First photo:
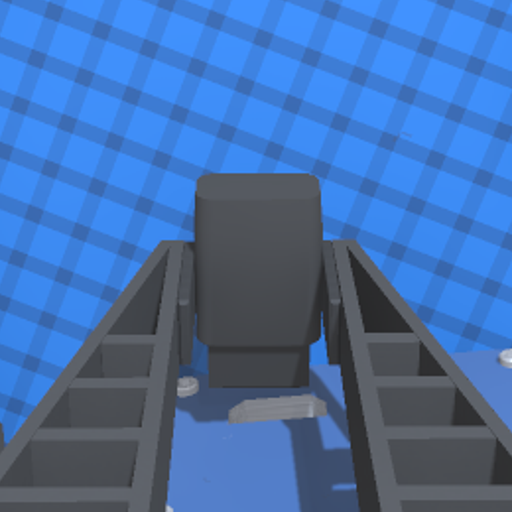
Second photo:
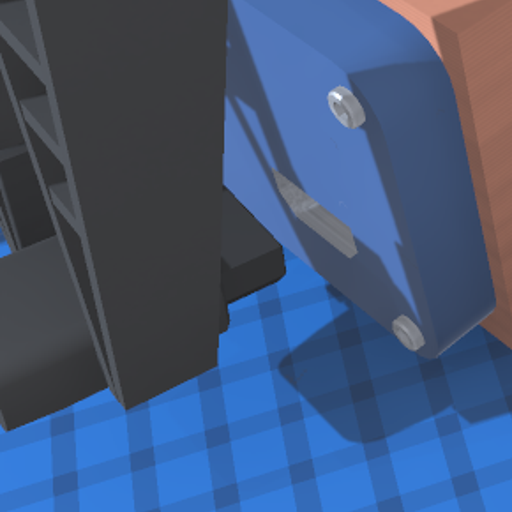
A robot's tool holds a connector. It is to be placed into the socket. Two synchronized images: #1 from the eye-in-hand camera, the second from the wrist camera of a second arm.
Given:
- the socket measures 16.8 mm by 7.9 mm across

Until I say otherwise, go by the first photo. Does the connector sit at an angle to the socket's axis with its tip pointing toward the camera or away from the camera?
away
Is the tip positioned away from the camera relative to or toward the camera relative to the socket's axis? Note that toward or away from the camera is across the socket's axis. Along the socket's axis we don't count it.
toward
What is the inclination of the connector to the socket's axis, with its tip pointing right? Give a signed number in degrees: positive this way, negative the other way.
-6
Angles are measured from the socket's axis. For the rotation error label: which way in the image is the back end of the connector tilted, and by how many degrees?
Right, 6°
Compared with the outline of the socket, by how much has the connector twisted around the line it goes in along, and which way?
Anticlockwise, 2°.
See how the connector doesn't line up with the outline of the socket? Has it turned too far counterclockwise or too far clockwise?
counterclockwise
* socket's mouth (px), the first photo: x=277, y=408
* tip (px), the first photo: x=258, y=374
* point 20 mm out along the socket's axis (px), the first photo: x=264, y=298
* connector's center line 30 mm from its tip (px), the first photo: x=257, y=210
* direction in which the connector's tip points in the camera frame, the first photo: [0.01, 0.96, 0.28]
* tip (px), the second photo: x=254, y=233
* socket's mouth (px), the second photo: x=316, y=217
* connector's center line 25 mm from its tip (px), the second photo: x=51, y=323
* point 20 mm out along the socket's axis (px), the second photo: x=184, y=308
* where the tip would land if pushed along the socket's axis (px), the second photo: x=315, y=191
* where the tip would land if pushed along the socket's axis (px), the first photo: x=265, y=427
